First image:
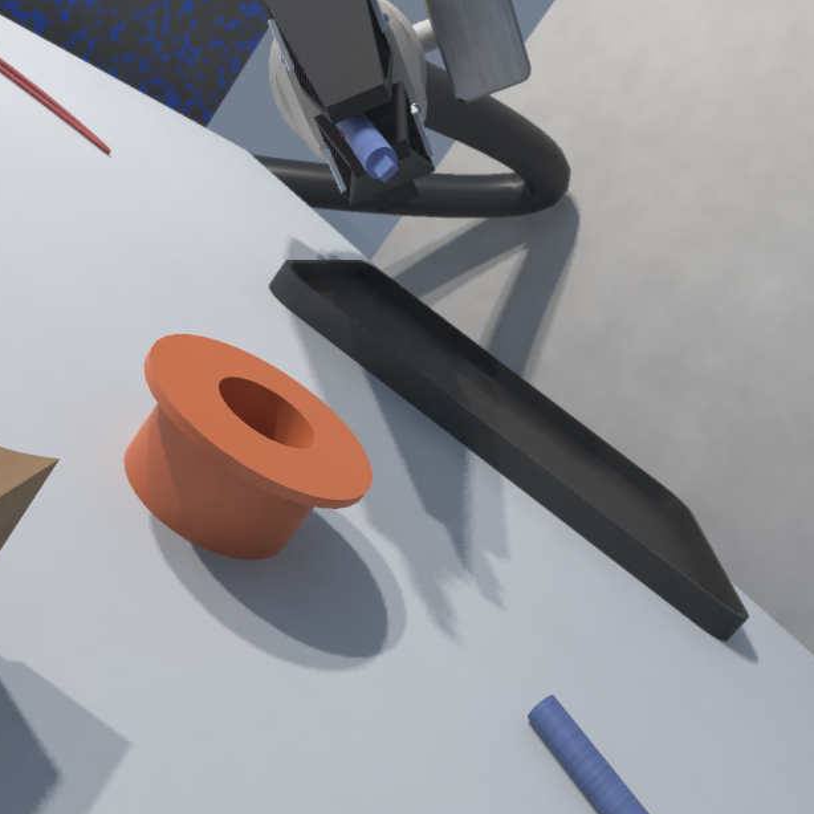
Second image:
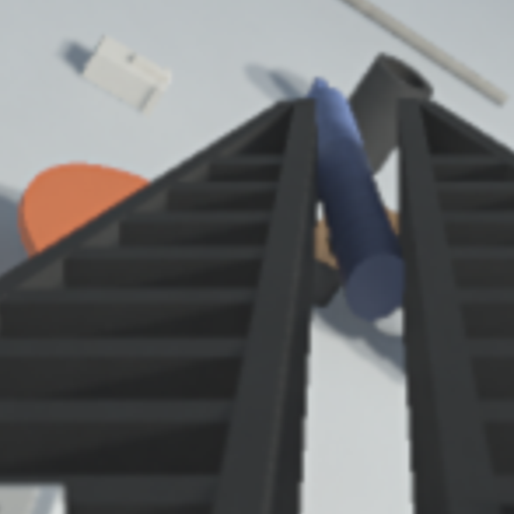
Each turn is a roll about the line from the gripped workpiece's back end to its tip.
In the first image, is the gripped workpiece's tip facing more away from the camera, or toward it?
toward
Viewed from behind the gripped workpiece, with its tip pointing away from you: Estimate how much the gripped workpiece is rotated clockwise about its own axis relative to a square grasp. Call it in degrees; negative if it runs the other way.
23
